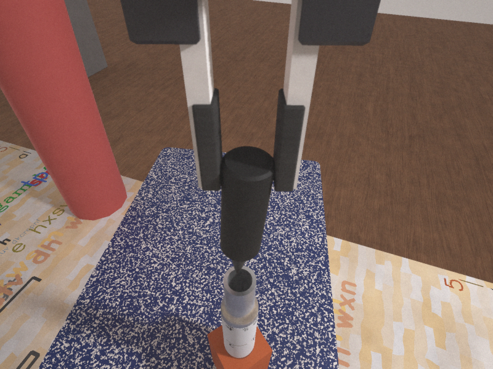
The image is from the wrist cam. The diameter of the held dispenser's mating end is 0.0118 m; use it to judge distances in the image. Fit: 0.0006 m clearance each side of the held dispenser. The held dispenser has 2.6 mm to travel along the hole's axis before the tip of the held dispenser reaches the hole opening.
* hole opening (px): [239, 279]
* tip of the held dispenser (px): [237, 271]
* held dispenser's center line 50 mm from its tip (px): [244, 207]
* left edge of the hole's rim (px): [227, 280]
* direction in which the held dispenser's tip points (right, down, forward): [-0.07, 0.71, 0.70]
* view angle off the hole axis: 27.3°
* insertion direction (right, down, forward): [-0.02, 0.72, 0.70]
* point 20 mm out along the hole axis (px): [240, 259]
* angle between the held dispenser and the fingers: 5.7°
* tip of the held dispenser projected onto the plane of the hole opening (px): [237, 273]
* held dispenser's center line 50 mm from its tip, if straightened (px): [237, 207]
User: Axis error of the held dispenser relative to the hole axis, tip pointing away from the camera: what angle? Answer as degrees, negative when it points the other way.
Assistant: 0.0
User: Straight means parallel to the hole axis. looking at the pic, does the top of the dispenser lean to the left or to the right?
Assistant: right
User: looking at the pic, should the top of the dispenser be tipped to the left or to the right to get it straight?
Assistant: left
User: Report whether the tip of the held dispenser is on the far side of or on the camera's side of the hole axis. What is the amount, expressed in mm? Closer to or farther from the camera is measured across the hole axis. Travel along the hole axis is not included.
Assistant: far side, 3.5 mm
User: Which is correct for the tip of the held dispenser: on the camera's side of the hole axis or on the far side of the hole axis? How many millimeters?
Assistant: far side, 3.5 mm
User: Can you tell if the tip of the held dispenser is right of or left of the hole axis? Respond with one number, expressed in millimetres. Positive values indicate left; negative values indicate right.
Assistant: +1.2
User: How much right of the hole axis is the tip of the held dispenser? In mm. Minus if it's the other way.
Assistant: -1.2
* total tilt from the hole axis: 3.1°
